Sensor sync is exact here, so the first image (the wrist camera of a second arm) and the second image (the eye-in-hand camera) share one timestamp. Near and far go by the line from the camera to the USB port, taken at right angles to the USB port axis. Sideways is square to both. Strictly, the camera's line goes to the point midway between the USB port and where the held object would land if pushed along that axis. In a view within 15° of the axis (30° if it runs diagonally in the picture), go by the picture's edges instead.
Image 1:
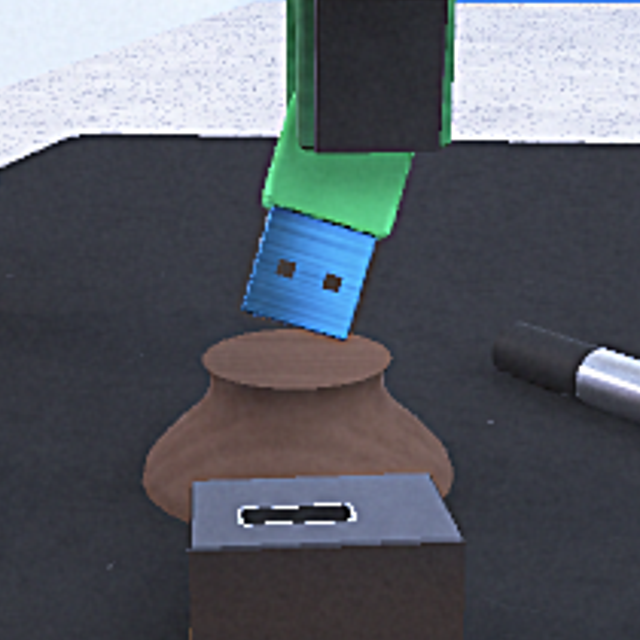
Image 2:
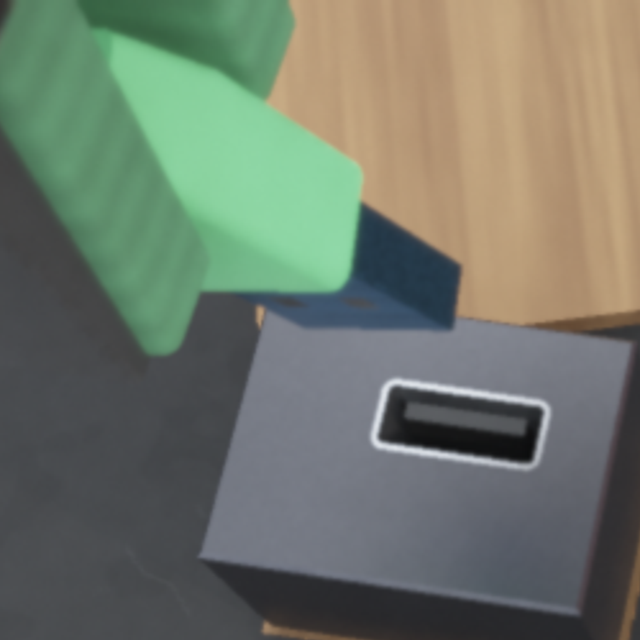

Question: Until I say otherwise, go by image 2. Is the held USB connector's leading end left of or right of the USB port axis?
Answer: left
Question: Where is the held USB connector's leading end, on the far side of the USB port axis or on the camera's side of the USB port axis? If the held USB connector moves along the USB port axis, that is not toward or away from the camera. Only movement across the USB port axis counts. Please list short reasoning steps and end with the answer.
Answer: Image 2: tip at (382, 297), USB port at (461, 424)
Image 1: tip at (292, 326), USB port at (296, 514)
Let g be the gap along the axis, d the offset away from image 2's camera, and s the offset to the right in image 2
s ≈ -0.6 mm
In image 2 it looks 9.4 mm out along the axis: 0.47 g + 0.88 d = 9.4
In image 1 it looks 20.9 mm out along the axis: 0.94 g - 0.26 d - 0.23 s = 20.9
Solving: g = 21.8 mm, d = -1.0 mm
Answer: camera's side
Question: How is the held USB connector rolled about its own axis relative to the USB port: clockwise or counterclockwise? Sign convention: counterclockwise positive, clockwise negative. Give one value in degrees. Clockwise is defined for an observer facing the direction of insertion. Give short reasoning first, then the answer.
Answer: Across its tip, its midline runs from (378, 331) to (387, 264)
Matched to the USB port, that would run from (378, 331) to (387, 264)
So it's rolled about 0°
Answer: 0
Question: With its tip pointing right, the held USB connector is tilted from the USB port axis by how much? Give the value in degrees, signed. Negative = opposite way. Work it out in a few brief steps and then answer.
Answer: Tip at (382, 297)
10 mm back along its center line: (283, 242)
If it were straight, that would be at (337, 213)
The difference has a component of 61.5 px left
At about 16.83 px/mm, that's 61.5 / 16.83 = 3.7 mm
Its tail end leans asin(3.7 / 10) = 22° that way, so its tip points right
Answer: 22
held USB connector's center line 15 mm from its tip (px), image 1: (330, 195)
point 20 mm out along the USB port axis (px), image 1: (293, 344)
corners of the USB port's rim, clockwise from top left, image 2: (389, 383), (546, 406), (533, 466), (374, 443)
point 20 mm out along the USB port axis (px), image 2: (393, 296)
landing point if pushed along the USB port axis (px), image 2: (458, 437)
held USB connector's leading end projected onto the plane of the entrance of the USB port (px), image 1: (295, 511)
